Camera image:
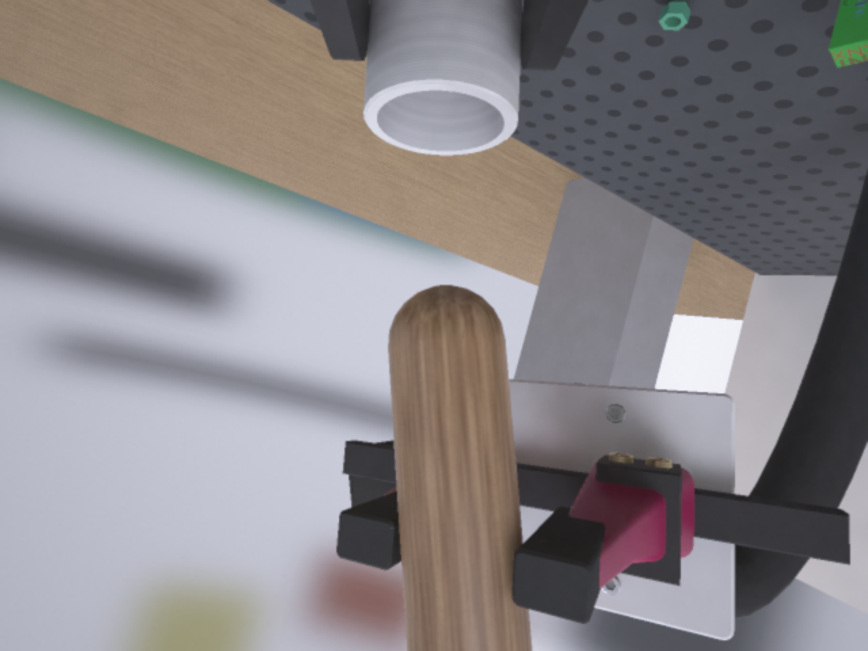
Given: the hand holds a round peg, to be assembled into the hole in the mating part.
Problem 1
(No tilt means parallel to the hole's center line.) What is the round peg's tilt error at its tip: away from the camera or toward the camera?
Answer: The tip is off by 2° away from the camera.

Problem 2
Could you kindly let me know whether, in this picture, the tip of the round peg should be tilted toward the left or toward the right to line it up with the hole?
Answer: The tip should be tilted toward the right.

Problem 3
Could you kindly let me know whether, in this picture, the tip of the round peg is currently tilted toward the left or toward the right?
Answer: The tip is tilted toward the left.

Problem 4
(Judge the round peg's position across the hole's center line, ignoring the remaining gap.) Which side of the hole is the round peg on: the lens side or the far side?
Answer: the far side

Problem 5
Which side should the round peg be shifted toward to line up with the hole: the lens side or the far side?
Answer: the lens side

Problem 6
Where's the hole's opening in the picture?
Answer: (440, 124)

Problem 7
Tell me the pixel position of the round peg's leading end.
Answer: (442, 286)

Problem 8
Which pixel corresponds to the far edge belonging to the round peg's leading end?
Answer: (442, 288)

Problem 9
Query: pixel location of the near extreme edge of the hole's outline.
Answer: (441, 90)

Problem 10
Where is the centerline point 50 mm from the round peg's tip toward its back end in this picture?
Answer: (465, 597)

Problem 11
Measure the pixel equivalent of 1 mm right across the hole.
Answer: 5.9

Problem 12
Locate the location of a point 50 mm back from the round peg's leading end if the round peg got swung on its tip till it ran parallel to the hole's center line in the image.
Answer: (427, 592)

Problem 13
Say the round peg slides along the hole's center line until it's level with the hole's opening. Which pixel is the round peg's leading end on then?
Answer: (449, 128)
